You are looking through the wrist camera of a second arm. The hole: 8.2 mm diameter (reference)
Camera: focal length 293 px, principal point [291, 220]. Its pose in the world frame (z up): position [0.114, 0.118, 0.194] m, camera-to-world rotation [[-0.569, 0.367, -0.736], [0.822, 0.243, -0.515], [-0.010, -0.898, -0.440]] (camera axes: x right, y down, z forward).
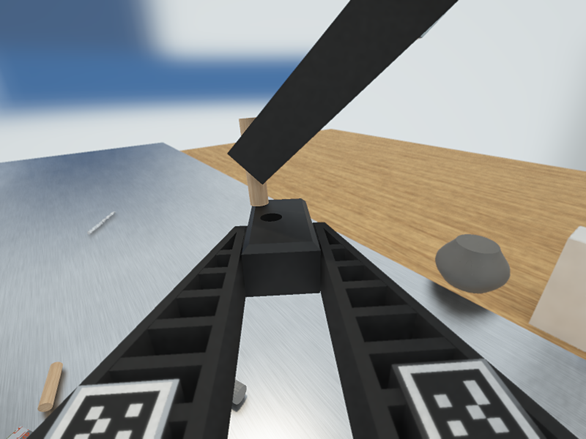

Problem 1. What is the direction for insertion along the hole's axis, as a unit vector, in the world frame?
[0.04, 0.05, -1.00]

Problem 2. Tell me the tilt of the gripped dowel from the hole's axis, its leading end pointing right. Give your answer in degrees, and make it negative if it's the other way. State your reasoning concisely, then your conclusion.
Leading end at [259, 203]
30 mm back along its center line: [250, 128]
If it were straight, that would be at [253, 128]
The difference has a component of 3.9 px left
At about 2.66 px/mm, that's 3.9 / 2.66 = 1.5 mm
Its rear end leans asin(1.5 / 30) = 3° that way, so its leading end points right
Answer: 3

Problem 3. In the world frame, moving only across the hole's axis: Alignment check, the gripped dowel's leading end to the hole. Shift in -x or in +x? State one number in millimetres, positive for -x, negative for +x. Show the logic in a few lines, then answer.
Move right ≈ 4.2 mm, along [-0.65, 0.76, 0.01]
Move away from the camera ≈ -15.3 mm, along [-0.76, -0.65, -0.06]
x: 4.2 × -0.65 + -15.3 × -0.76 = 8.9 mm
Answer: -8.9

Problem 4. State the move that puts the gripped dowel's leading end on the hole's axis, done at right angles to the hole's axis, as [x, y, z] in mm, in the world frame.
[8.8, 13.1, 1.0]

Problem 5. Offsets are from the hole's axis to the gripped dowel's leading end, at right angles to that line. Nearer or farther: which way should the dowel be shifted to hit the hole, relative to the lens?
Nearer

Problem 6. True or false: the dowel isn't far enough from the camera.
False
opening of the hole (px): [271, 217]
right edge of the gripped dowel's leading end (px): [268, 202]
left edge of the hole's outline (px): [260, 218]
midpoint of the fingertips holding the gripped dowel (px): [248, 164]
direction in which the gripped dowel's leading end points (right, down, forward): [0.08, 0.93, 0.35]
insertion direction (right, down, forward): [0.03, 0.92, 0.38]
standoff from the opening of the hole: 0.4 mm
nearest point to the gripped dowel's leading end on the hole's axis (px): [271, 216]
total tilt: 4°
